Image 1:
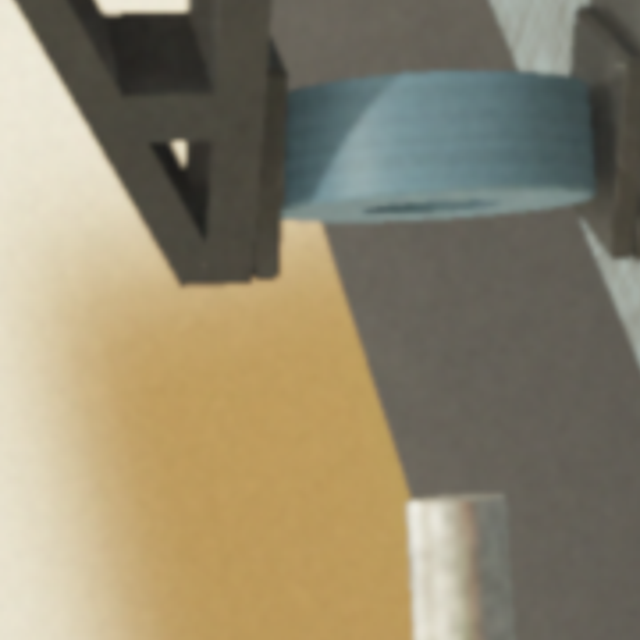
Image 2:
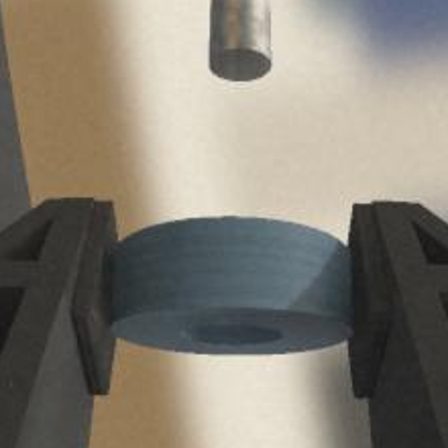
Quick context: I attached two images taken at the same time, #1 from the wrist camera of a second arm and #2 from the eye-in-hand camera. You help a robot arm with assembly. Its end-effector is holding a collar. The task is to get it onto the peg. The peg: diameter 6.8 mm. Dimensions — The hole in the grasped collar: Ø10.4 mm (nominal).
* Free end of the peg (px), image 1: (456, 498)
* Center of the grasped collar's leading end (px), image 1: (432, 207)
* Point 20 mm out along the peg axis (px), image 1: (438, 205)
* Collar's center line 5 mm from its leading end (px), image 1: (428, 139)
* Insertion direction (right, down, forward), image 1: [0.07, 0.97, -0.25]
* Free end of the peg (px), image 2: (240, 65)
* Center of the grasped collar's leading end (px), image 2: (232, 256)
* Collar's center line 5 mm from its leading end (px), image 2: (232, 303)
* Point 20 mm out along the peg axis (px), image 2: (238, 240)
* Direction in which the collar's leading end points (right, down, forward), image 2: [0.02, -0.96, 0.29]
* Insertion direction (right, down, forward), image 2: [0.01, -0.96, 0.29]
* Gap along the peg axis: 20.3 mm
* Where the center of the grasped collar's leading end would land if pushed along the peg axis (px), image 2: (234, 85)
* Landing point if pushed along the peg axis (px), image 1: (449, 494)
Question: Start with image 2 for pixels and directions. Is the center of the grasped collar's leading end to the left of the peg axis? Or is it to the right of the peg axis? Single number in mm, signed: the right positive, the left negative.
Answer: -0.6
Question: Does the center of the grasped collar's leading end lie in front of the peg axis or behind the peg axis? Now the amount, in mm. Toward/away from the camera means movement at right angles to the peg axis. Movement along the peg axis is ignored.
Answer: Behind, 4.3 mm
